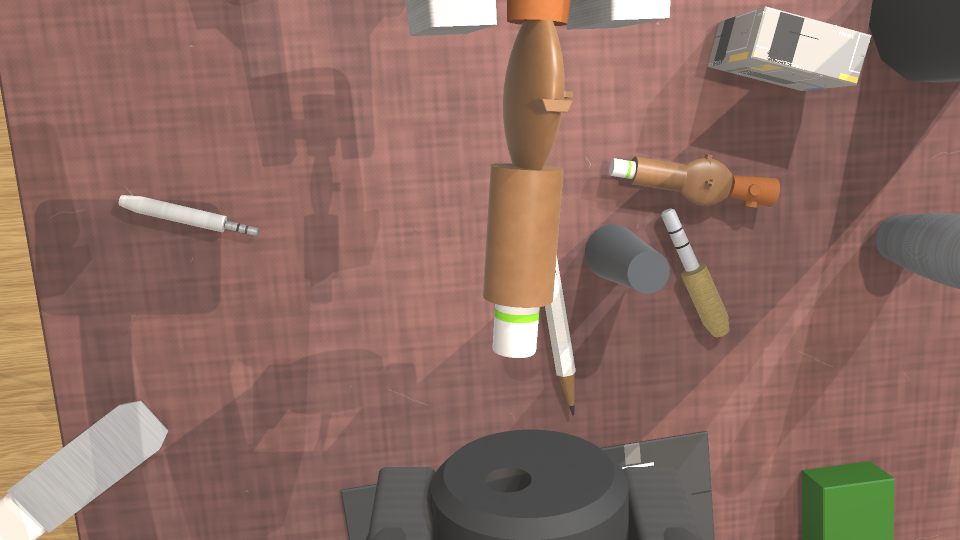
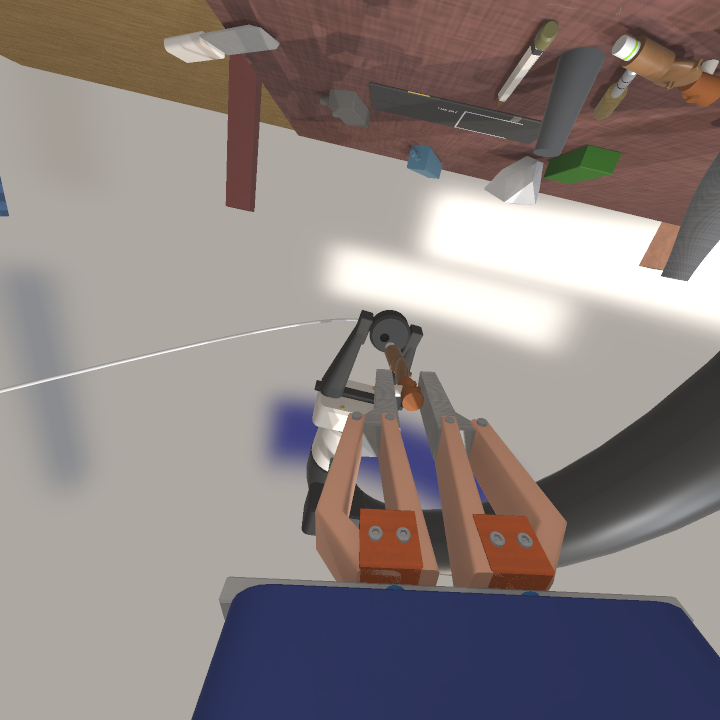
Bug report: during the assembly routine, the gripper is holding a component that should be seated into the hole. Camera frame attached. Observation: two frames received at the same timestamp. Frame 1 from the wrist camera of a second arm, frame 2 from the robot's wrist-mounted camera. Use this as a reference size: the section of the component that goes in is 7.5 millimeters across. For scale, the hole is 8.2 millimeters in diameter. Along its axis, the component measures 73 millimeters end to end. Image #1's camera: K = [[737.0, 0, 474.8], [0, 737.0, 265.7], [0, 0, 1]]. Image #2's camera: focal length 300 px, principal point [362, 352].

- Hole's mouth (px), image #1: [508, 479]
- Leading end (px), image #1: [514, 350]
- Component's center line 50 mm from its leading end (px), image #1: [535, 46]
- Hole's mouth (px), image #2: [384, 337]
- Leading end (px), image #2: [390, 346]
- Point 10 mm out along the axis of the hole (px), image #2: [385, 342]
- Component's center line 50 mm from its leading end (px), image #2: [404, 380]
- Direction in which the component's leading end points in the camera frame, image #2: [-0.10, -0.44, 0.89]
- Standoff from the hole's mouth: 23 mm
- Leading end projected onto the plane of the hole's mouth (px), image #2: [388, 335]
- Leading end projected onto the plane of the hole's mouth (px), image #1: [519, 470]
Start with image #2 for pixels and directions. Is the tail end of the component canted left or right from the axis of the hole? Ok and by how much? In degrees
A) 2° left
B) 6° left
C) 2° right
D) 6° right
D
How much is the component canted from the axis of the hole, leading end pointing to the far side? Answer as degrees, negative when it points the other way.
-1
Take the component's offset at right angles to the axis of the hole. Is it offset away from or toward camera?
Toward
